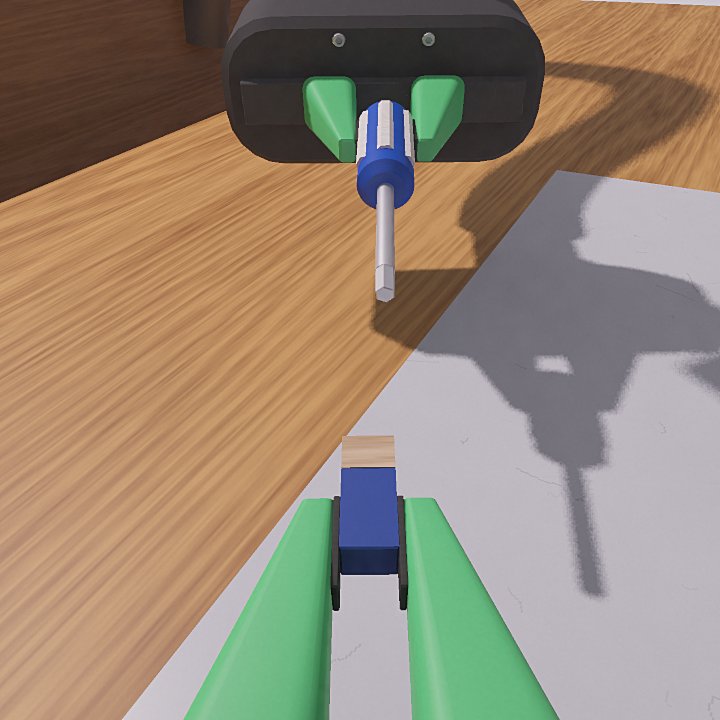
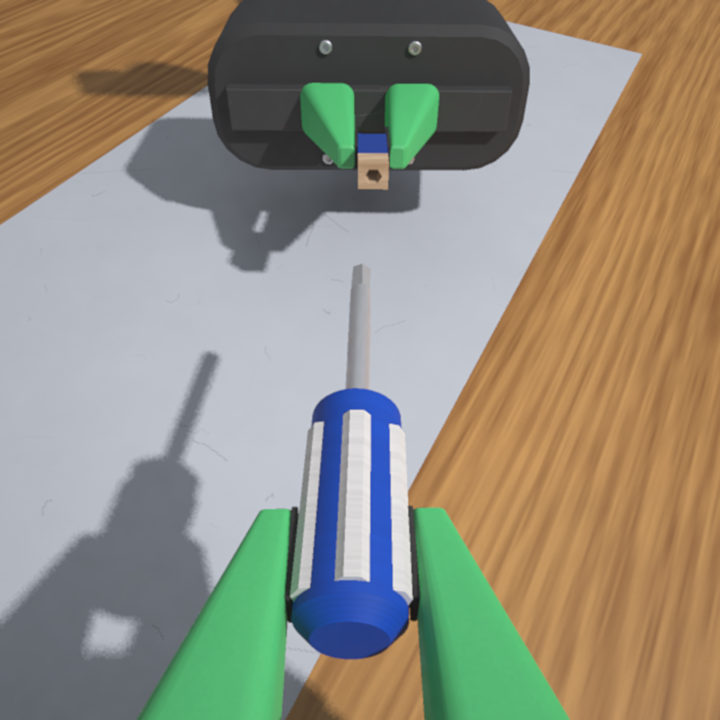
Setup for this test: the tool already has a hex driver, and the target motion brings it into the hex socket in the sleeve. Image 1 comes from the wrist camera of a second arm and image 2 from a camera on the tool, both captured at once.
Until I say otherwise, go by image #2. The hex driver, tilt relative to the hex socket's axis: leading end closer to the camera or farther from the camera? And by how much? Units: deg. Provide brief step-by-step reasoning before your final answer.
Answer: If it were straight, the hex driver would be seen about 34° from end-on
It's seen about 34° from end-on
Its tail end leans 34 - 34 = 0°
Answer: 0 degrees
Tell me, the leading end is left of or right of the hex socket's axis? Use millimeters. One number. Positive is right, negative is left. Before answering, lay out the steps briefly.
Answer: Leading end at (361, 270), hex socket at (373, 176)
Gap along the axis ≈ 52.2 mm
Pushed straight in, it lands at (359, 182)
Its miss has a component of 14.3 px left
Scale that way ≈ 3.0 px/mm
Offset = 14.3 / 3.0 = 4.8 mm
Answer: -4.8
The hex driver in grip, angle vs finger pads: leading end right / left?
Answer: right
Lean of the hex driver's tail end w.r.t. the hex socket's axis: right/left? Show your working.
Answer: Leading end at (361, 270)
50 mm back along its center line: (357, 400)
If it were straight, that would be at (363, 402)
The difference has a component of 6.6 px left
At about 4.62 px/mm, that's 6.6 / 4.62 = 1.4 mm
Its tail end leans asin(1.4 / 50) = 2° that way, so its leading end points right
Answer: left
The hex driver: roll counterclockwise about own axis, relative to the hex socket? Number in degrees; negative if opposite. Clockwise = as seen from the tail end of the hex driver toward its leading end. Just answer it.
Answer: 21
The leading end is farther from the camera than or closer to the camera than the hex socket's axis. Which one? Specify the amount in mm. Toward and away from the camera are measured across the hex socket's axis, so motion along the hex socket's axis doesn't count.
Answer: 1.8 mm farther
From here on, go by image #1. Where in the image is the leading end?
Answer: (384, 295)
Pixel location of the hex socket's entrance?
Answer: (368, 450)
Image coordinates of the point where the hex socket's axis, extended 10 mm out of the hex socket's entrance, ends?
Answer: (367, 412)
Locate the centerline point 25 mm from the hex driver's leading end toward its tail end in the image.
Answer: (385, 240)
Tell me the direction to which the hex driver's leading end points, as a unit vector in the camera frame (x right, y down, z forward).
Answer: [-0.02, 0.69, -0.72]
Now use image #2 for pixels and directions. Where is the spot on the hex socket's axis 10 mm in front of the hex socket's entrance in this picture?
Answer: (374, 190)
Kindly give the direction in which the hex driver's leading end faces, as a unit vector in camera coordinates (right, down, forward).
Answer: [0.01, -0.65, 0.76]
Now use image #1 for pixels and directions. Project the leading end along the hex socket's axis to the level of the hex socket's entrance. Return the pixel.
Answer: (391, 456)
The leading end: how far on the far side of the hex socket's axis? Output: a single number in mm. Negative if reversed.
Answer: 2.2
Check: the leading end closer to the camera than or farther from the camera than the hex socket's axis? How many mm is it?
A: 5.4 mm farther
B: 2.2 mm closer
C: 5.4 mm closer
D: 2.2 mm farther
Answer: D
